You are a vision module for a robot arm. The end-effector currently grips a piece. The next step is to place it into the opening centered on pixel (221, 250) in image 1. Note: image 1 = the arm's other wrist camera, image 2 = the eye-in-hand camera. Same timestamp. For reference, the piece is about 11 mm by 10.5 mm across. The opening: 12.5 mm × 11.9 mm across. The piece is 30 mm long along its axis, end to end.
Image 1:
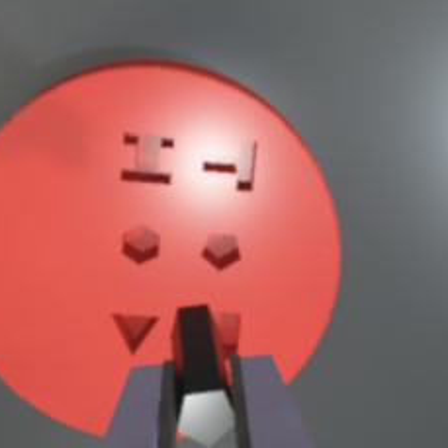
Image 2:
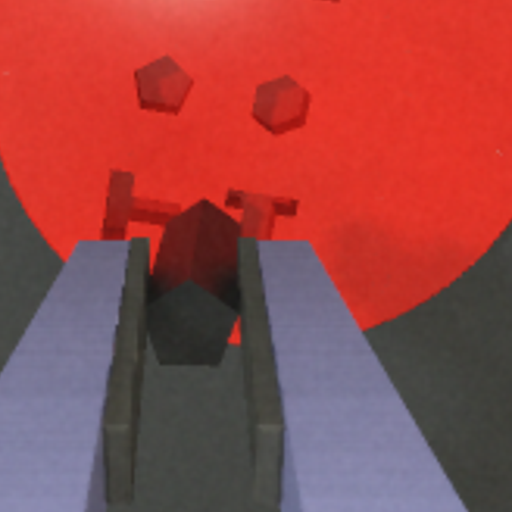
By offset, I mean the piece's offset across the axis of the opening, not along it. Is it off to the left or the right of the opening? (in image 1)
left

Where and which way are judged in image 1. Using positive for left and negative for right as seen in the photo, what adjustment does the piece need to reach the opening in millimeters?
-7.5 mm

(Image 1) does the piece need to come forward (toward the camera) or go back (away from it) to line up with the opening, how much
back, 10.3 mm

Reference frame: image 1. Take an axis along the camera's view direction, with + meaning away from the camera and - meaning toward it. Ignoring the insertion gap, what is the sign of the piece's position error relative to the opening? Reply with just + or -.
-

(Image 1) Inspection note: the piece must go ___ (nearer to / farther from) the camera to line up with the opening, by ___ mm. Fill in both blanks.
Farther from, 10.3 mm

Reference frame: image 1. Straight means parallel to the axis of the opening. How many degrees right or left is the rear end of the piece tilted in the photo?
5° right.

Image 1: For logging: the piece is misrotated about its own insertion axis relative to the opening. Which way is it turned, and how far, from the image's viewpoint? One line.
counterclockwise 10 degrees

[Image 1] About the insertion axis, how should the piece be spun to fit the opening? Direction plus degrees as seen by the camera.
CW 10°
